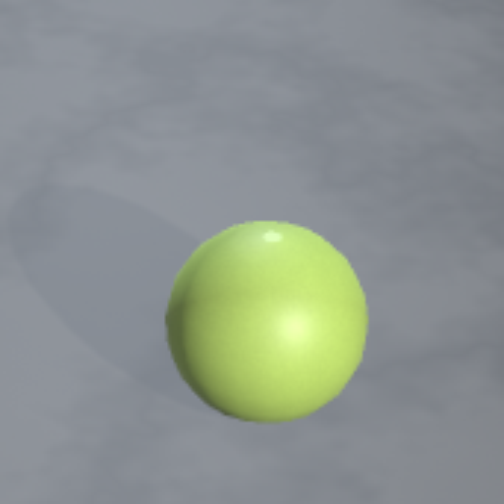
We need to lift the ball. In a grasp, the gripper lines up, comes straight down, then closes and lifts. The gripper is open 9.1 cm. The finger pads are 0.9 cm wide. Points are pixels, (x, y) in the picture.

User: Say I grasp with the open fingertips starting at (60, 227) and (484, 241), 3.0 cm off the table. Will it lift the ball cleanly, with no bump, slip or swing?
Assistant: No.
